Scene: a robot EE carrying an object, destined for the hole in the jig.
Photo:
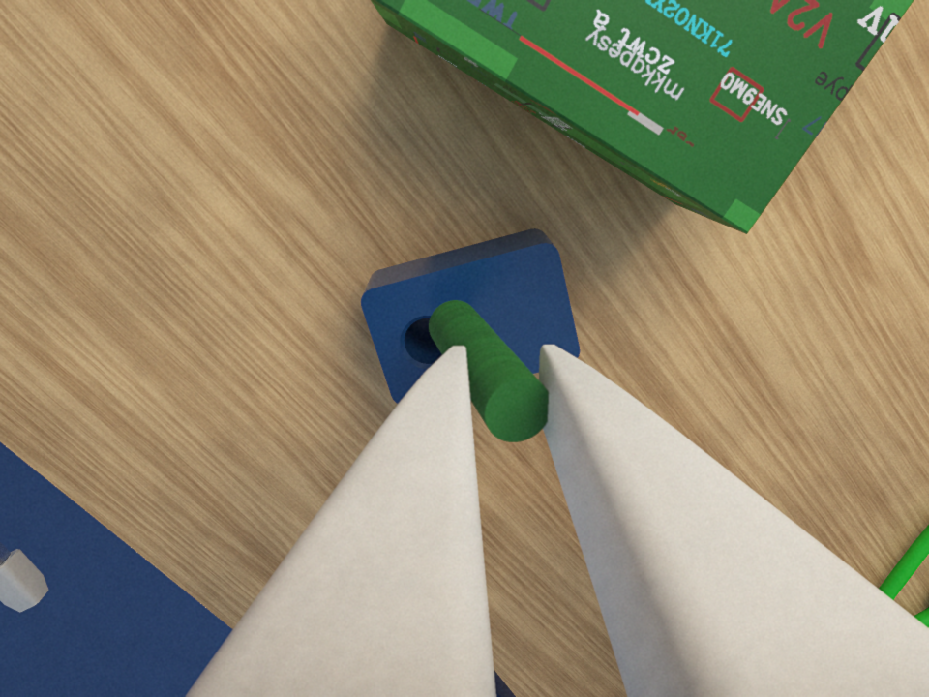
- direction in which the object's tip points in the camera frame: [-0.25, -0.34, 0.91]
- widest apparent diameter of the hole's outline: 49 px
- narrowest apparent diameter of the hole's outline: 46 px
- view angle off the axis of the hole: 20 degrees
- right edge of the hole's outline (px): (453, 343)
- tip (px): (453, 324)
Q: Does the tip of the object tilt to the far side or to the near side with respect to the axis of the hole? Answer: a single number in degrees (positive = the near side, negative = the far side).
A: 0
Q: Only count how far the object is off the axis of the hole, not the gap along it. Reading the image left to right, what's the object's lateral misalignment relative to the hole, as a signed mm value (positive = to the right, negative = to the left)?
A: +7 mm
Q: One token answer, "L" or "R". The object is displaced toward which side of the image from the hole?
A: R
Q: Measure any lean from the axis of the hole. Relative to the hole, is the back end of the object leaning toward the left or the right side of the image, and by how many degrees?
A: Toward the right side, 13 degrees
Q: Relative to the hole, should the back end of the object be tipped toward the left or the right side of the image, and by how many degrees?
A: Toward the left side, 13 degrees
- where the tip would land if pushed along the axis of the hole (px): (453, 309)
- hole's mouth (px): (428, 342)
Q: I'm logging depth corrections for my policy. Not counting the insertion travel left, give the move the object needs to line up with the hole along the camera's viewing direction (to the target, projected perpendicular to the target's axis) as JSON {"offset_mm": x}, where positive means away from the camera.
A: {"offset_mm": 11}
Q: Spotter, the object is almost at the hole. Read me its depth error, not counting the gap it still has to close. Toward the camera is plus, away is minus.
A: +11 mm
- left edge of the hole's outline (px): (404, 342)
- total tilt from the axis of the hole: 13 degrees
